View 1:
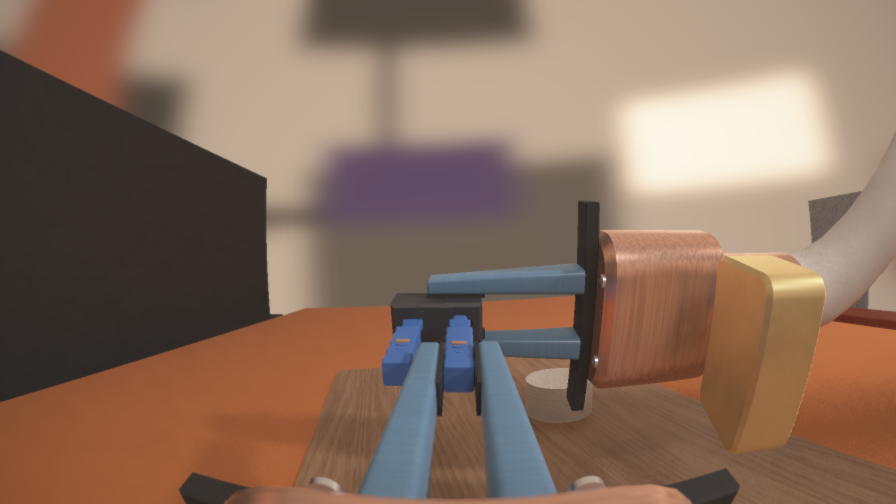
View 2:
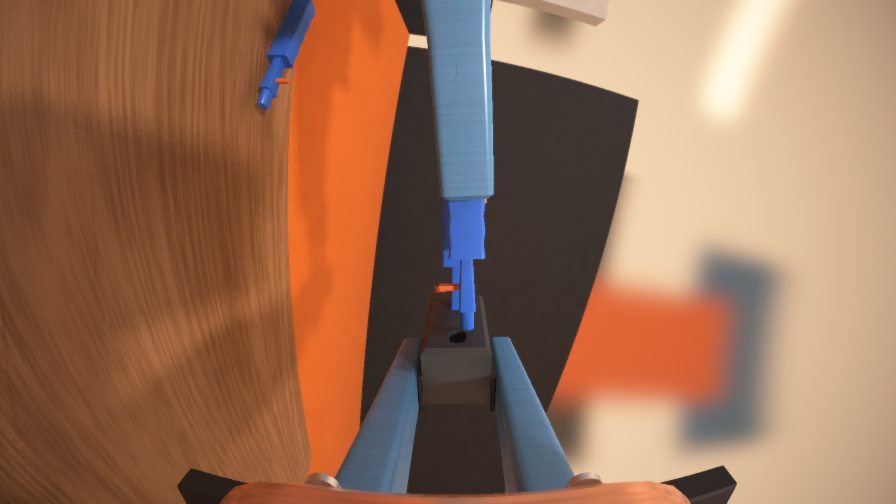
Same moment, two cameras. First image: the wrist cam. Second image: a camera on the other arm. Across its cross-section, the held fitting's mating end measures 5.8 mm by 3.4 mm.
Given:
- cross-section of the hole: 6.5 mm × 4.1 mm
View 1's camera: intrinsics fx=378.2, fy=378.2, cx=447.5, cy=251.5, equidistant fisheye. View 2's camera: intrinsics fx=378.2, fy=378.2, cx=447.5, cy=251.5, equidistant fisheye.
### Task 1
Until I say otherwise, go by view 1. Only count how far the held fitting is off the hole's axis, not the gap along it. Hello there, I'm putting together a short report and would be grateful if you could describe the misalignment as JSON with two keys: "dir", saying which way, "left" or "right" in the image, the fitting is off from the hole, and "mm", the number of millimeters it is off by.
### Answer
{"dir": "left", "mm": 1.7}

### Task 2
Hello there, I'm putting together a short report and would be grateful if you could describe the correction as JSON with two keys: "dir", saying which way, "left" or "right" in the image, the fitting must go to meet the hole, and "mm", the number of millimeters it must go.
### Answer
{"dir": "right", "mm": 1.7}

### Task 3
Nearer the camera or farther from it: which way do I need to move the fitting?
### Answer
Farther from it.
